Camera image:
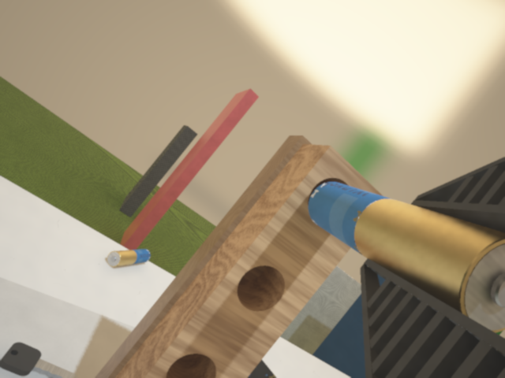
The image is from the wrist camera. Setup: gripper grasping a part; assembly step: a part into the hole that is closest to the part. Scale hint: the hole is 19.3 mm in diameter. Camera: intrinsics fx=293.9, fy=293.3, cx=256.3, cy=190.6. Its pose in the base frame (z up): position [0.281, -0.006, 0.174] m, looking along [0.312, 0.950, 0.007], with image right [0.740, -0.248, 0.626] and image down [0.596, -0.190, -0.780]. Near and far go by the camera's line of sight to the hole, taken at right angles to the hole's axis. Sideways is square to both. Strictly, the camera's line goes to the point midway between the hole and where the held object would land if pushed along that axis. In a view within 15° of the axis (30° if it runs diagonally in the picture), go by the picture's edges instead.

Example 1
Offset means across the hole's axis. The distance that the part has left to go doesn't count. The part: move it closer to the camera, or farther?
Farther

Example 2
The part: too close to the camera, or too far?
Too close

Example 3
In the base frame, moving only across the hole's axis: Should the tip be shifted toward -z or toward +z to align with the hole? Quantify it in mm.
1.3 mm +z

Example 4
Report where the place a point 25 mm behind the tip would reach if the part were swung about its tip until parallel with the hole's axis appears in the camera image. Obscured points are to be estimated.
(368, 223)

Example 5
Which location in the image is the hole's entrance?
(330, 202)

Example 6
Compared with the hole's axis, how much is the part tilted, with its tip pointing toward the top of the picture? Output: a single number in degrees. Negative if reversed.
0

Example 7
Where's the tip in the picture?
(329, 205)

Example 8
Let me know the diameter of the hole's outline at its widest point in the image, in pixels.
49

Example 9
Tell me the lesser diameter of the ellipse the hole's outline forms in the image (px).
43

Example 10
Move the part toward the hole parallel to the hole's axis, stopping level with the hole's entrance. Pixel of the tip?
(328, 204)

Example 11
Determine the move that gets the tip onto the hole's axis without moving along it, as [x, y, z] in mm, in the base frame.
[0.4, 0.0, 1.3]

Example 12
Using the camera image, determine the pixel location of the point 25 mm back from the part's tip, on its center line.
(368, 223)

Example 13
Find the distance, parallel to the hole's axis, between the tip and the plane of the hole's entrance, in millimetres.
1.5 mm

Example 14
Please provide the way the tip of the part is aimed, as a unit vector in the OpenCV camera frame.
[-0.23, -0.18, 0.96]

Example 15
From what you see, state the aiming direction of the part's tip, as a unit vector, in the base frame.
[0.03, 1.00, 0.00]

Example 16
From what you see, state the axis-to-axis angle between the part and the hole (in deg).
0
